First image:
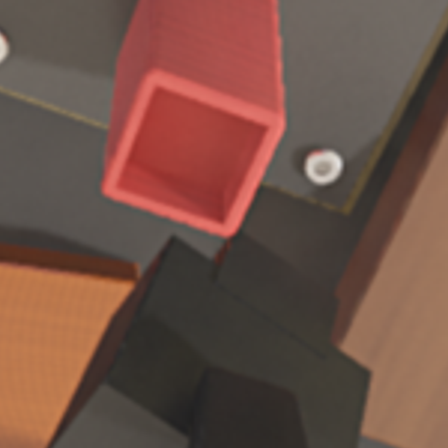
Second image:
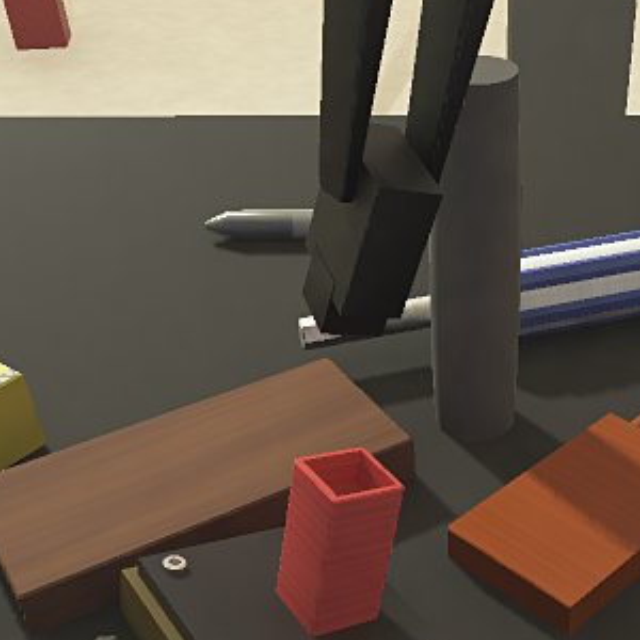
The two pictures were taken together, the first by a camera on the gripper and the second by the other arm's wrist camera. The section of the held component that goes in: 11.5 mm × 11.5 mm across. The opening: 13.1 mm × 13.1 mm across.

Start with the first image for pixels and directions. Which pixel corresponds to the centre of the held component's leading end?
(254, 303)

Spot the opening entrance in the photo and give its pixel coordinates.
(191, 157)

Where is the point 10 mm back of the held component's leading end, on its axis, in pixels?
(234, 361)

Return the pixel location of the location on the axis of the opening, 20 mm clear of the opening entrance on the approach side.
(187, 257)

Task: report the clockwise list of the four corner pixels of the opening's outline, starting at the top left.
(154, 84), (270, 126), (224, 226), (114, 187)

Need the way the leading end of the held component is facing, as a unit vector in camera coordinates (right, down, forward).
[0.20, -0.61, 0.77]

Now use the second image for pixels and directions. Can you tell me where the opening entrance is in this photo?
(349, 472)

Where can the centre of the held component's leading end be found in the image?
(341, 316)

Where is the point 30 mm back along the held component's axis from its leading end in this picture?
(387, 160)

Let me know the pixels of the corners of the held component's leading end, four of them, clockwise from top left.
(303, 296), (360, 300), (379, 336), (320, 333)

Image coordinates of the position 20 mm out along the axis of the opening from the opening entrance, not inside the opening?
(365, 378)

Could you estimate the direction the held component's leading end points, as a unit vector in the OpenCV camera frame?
[-0.32, 0.70, 0.63]

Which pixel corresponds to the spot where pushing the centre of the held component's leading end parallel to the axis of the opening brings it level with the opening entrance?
(319, 460)

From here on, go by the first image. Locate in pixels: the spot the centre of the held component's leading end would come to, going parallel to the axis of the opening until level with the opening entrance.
(250, 147)

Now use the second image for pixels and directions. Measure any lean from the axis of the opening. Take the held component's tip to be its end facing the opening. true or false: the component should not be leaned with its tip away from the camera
true

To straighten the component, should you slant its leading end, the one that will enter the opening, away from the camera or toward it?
toward

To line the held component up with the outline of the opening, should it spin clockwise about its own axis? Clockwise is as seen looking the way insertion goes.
No

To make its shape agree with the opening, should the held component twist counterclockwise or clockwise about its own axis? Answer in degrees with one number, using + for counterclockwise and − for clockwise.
+11.5

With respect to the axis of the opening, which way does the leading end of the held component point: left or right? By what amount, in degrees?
Left, 6.8°

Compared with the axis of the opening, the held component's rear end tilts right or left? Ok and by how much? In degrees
Right, 6.8°

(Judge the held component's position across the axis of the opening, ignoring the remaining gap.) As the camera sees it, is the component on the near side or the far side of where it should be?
the far side

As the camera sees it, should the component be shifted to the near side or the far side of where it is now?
the near side

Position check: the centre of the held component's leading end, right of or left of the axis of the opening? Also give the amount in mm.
Left, 6.1 mm

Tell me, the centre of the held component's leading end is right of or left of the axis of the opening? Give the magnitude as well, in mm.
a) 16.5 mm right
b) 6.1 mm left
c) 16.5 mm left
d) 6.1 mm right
b

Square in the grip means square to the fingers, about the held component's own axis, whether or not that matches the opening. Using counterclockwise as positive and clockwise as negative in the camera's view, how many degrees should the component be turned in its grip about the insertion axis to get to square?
+11.6°

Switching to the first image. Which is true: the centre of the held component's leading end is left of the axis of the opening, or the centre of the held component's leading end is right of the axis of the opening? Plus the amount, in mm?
Right, 6.4 mm

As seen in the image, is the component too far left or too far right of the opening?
Too far right
